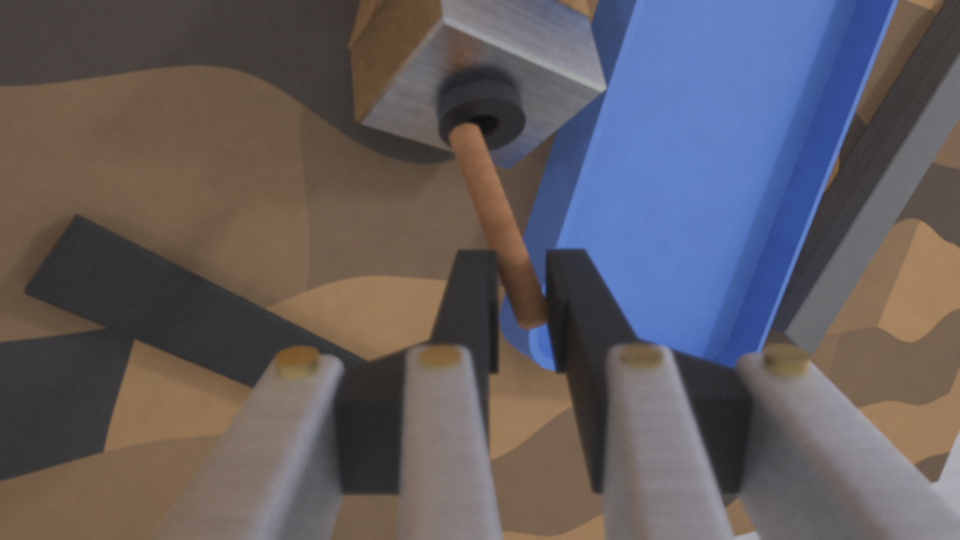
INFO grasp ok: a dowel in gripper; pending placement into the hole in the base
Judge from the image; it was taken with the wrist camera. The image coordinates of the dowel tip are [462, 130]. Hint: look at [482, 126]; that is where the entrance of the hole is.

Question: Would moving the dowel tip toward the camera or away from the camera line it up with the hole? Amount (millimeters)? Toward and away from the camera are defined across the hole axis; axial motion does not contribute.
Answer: Away, 1.8 mm
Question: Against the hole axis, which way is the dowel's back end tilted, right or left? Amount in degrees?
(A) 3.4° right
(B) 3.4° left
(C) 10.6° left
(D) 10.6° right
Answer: D
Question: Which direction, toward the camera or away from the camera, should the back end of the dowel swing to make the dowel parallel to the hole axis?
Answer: Toward
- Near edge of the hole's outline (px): [481, 116]
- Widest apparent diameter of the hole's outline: 33 px
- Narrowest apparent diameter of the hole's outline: 20 px
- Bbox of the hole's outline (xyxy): [465, 116, 498, 136]
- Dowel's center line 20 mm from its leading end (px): [498, 223]
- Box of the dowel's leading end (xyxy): [452, 123, 473, 137]
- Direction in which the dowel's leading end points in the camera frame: [-0.32, -0.88, 0.36]
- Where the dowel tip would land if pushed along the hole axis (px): [461, 124]
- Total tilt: 11.0°
